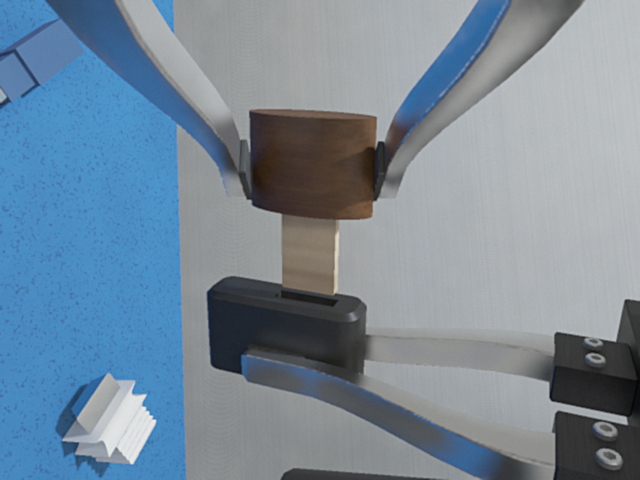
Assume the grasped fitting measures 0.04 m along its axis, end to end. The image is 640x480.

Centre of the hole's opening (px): (306, 298)
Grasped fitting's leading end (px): (309, 289)
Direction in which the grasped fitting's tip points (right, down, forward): [-0.02, 0.94, 0.33]
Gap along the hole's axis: 2.4 mm
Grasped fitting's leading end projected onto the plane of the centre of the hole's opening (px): (309, 298)

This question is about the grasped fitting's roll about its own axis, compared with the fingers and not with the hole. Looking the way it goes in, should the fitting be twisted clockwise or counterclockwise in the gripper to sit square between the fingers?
It should be twisted counterclockwise in the gripper.

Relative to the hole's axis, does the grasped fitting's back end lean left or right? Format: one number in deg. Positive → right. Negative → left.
0

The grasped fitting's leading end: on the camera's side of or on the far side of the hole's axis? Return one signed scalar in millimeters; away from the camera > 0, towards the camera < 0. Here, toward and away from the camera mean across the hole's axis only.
-0.4

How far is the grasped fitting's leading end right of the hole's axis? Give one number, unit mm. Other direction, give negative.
0.7

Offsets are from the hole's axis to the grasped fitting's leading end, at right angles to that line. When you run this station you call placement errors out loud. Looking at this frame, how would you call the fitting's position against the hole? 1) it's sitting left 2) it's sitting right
2

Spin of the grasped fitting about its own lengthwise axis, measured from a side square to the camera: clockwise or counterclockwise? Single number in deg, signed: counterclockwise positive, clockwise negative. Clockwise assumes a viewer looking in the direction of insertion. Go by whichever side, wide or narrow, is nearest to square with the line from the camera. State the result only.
-22
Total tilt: 0 deg
